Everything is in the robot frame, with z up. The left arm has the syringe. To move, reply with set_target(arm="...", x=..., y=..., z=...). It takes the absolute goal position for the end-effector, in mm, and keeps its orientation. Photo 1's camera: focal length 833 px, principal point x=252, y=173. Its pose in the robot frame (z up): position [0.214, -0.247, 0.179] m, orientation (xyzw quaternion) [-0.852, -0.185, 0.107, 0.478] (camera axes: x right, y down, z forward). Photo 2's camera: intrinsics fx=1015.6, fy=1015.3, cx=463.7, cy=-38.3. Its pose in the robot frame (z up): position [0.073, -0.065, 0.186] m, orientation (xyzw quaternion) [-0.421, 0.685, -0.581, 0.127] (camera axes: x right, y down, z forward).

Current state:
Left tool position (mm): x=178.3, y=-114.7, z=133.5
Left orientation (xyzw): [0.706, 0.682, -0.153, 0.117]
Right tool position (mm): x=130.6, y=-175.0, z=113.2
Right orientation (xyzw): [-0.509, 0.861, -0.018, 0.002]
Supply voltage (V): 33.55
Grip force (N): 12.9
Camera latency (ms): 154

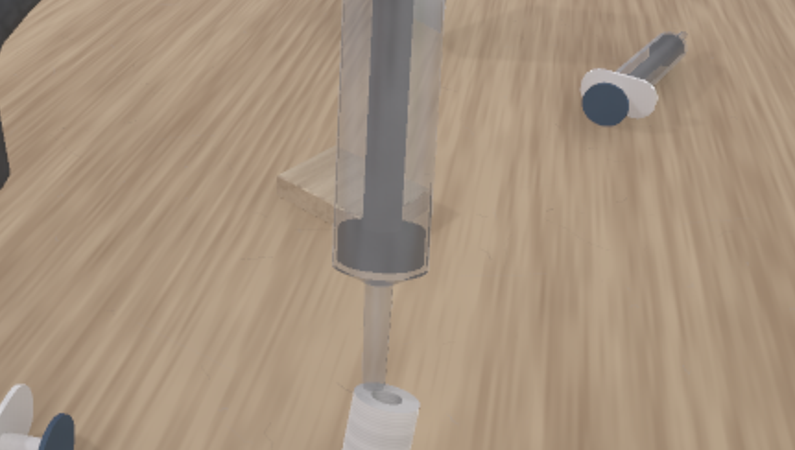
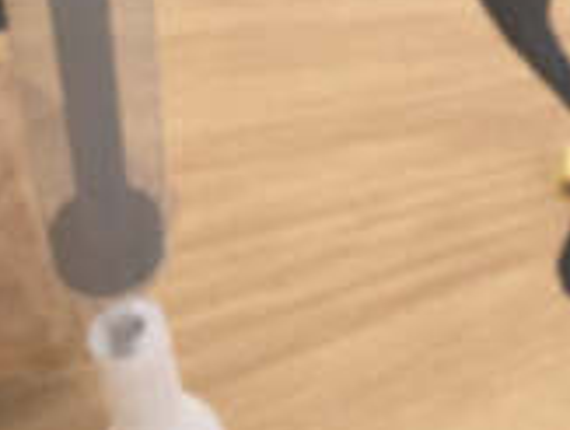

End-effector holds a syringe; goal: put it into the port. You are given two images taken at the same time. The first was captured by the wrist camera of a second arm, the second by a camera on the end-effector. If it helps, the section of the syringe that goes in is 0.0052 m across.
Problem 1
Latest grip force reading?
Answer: 12.9 N

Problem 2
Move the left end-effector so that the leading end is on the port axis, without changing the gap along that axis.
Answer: set_target(arm="left", x=181.4, y=-116.5, z=134.3)
